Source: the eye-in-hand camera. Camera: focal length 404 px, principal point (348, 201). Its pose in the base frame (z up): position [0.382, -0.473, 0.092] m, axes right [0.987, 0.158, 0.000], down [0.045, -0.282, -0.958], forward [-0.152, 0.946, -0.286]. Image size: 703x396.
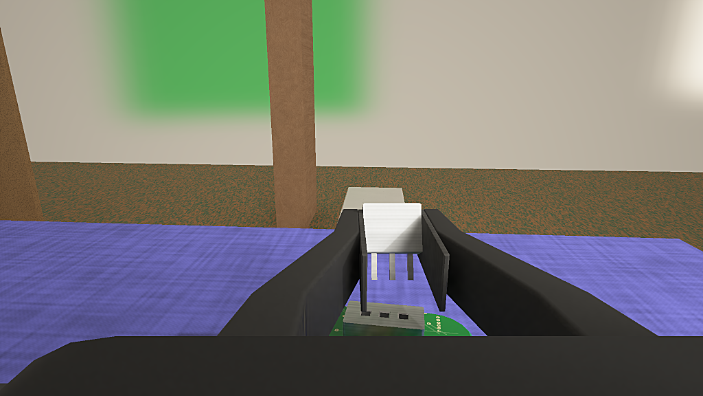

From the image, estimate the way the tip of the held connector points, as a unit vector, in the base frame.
[0.07, -0.46, -0.89]

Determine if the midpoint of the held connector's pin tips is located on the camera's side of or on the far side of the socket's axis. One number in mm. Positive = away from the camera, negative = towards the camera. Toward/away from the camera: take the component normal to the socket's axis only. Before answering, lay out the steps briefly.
Tip at (392, 279), socket at (384, 314)
Gap along the axis ≈ 7.2 mm
Pushed straight in, it lands at (391, 302)
Its miss has a component of 11.8 px away from the camera
Scale that way ≈ 1.94 px/mm
Offset = 11.8 / 1.94 = 6.1 mm
Answer: +6.1

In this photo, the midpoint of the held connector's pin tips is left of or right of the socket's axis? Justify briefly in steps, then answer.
Tip at (392, 279), socket at (384, 314)
Gap along the axis ≈ 7.2 mm
Pushed straight in, it lands at (391, 302)
Its miss has a component of 6.7 px right
Scale that way ≈ 3.63 px/mm
Offset = 6.7 / 3.63 = 1.8 mm
Answer: right

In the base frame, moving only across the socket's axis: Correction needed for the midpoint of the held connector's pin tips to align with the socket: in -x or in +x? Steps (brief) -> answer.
Move right ≈ -1.9 mm, along [1.00, 0.05, 0.00]
Move away from the camera ≈ -6.1 mm, along [-0.05, 1.00, 0.00]
x: -1.9 × 1.0 + -6.1 × -0.05 = -1.6 mm
Answer: -x

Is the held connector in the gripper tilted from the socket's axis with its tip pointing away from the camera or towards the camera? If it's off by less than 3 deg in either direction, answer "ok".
towards

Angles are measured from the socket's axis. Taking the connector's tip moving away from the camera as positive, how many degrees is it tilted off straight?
-27°

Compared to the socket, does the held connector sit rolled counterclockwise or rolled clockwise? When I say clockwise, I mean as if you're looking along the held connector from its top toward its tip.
counterclockwise

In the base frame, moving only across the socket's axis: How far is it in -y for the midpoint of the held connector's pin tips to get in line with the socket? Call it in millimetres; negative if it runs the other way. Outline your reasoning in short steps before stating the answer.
Move right ≈ -1.9 mm, along [1.00, 0.05, 0.00]
Move away from the camera ≈ -6.1 mm, along [-0.05, 1.00, 0.00]
y: -1.9 × 0.05 + -6.1 × 1.0 = -6.2 mm
Answer: +6.2

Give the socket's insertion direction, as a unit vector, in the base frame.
[0.00, 0.00, -1.00]

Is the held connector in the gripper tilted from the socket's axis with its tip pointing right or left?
right

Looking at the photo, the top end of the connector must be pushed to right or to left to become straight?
right

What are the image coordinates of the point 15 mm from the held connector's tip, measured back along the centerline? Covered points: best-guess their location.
(391, 226)

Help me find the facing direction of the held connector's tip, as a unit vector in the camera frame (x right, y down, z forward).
[0.00, 0.98, -0.19]
